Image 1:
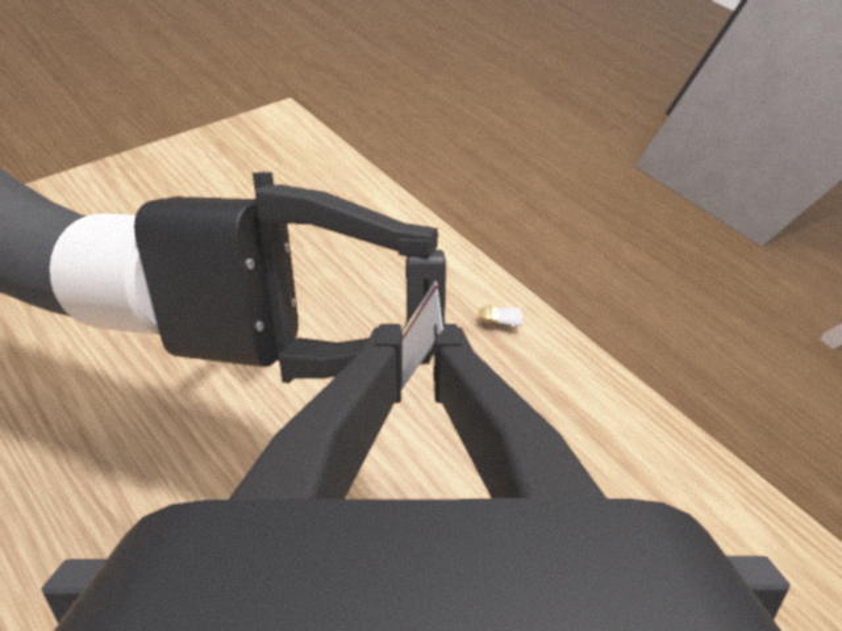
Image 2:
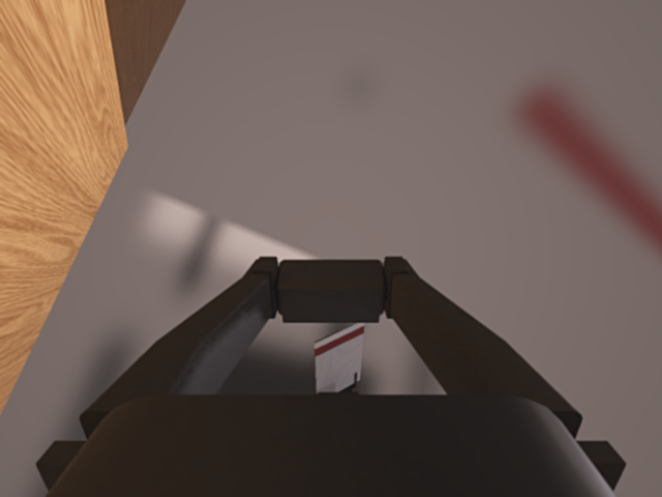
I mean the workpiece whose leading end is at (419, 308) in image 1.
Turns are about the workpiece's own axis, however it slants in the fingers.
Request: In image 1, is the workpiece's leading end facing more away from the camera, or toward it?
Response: away

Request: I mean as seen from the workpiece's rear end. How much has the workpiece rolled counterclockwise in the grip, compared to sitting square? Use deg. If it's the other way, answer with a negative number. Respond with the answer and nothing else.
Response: -31

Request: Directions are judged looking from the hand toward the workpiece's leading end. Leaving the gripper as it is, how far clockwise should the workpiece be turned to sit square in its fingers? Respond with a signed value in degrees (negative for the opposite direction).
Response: -31

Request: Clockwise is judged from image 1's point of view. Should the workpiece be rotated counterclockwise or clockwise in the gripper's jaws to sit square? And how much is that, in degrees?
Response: 31° counterclockwise

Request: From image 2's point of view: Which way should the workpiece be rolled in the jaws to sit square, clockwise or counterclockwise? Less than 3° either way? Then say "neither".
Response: clockwise
